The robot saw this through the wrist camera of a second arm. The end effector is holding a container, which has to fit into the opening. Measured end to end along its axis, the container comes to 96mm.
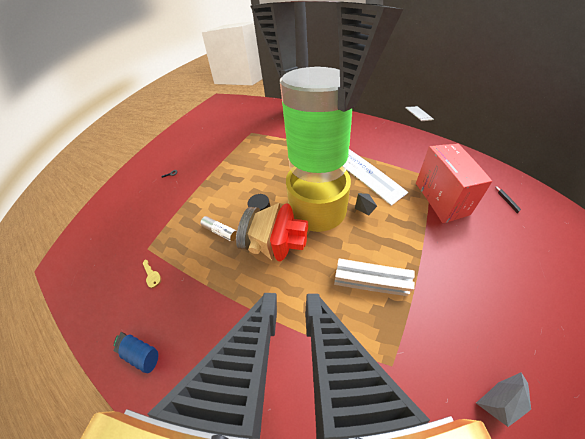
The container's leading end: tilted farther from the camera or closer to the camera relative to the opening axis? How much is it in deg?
0°

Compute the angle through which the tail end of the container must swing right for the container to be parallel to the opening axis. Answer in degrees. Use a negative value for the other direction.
0

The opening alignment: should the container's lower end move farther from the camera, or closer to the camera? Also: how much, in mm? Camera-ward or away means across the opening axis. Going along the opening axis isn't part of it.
closer, 0.5 mm
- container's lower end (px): (318, 164)
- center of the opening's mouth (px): (318, 179)
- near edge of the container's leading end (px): (318, 182)
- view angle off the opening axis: 47°
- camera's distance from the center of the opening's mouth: 27.2 cm
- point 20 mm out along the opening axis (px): (318, 165)
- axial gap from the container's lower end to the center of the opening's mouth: 20.9 mm
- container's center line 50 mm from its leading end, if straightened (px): (317, 122)
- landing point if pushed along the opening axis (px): (318, 178)
